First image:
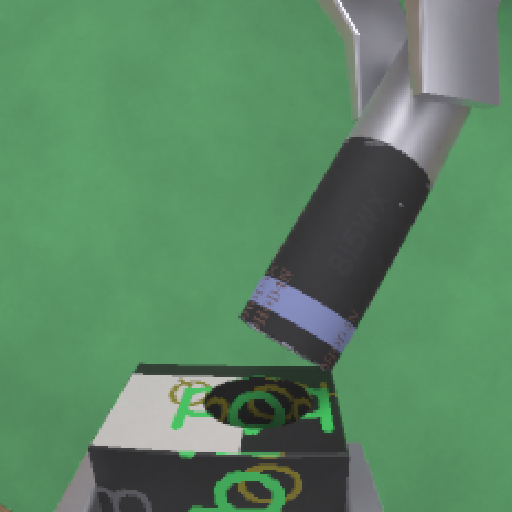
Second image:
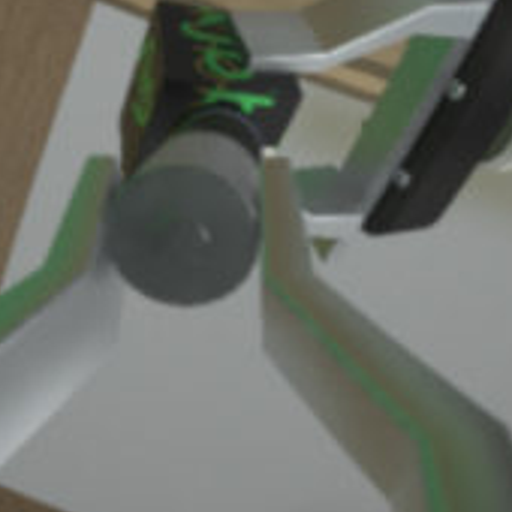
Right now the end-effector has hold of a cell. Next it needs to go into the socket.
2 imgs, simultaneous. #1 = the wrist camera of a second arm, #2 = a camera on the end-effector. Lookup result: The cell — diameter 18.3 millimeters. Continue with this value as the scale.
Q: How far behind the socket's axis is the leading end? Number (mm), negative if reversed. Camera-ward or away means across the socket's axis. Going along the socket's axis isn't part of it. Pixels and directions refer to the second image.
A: -5
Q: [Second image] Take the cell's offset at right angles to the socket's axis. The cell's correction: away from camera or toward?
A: Away from the camera.
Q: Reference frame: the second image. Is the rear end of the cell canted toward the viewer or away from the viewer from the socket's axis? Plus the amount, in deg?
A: Toward, 37°
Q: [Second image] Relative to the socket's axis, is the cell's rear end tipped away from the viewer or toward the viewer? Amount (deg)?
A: Toward, 37°
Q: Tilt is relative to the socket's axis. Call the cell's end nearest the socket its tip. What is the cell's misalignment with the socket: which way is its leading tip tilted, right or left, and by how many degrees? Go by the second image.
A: Right, 6 degrees
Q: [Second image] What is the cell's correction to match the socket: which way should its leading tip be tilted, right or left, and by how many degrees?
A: Left, 6 degrees
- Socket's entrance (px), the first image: [257, 400]
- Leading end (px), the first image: [283, 346]
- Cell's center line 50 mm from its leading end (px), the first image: [415, 115]
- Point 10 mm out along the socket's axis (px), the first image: [256, 348]
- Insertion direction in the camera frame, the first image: [0.00, 0.98, 0.22]
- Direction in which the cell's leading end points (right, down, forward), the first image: [-0.51, 0.85, -0.16]
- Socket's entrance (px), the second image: [212, 134]
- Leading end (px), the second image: [219, 150]
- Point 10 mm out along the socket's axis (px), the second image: [218, 166]
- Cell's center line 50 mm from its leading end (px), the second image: [194, 208]
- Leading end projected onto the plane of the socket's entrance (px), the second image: [212, 118]
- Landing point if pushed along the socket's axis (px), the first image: [283, 397]
